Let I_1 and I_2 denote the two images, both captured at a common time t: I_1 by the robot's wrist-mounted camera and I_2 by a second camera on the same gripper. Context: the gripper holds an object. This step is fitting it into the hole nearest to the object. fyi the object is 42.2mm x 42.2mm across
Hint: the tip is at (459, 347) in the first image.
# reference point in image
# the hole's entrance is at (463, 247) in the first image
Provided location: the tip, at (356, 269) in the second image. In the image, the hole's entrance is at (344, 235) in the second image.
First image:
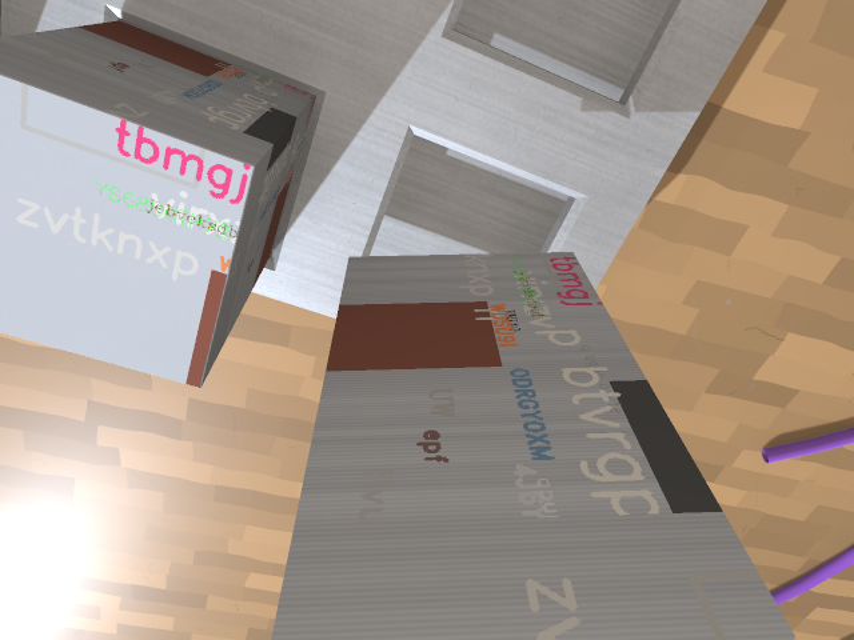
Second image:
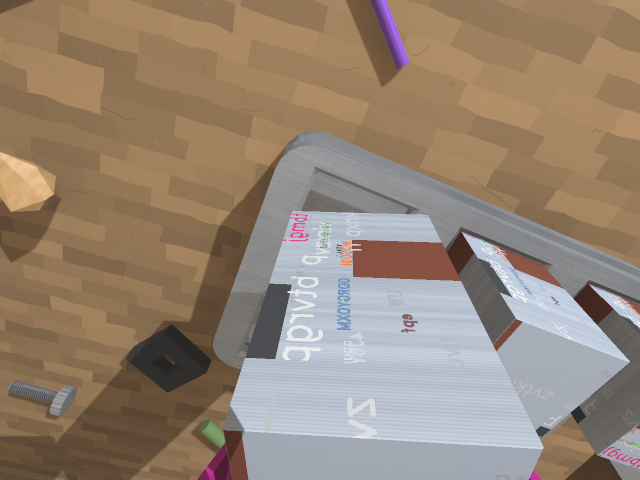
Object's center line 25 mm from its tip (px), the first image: (470, 428)
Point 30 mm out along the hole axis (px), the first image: (473, 303)
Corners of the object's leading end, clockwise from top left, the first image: (348, 256), (572, 251), (550, 422), (364, 427)
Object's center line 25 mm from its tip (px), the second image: (358, 317)
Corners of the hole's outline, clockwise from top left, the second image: (317, 172), (412, 211), (367, 288), (282, 256)
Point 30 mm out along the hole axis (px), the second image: (345, 273)
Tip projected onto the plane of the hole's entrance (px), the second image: (352, 222)
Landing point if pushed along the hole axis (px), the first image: (450, 270)

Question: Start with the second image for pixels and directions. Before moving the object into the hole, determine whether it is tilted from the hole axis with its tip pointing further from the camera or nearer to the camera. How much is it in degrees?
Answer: 1 deg further

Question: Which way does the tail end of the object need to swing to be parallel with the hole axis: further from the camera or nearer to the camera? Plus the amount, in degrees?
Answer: 1 deg further

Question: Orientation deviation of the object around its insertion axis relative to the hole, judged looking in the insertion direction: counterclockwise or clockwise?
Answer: counterclockwise

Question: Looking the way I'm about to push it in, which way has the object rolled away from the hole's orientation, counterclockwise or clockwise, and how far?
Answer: Counterclockwise, 22°.

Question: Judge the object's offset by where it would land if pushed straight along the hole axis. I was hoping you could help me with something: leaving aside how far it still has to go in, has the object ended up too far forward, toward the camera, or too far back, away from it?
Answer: forward

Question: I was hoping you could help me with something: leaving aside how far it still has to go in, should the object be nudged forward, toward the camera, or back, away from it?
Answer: back
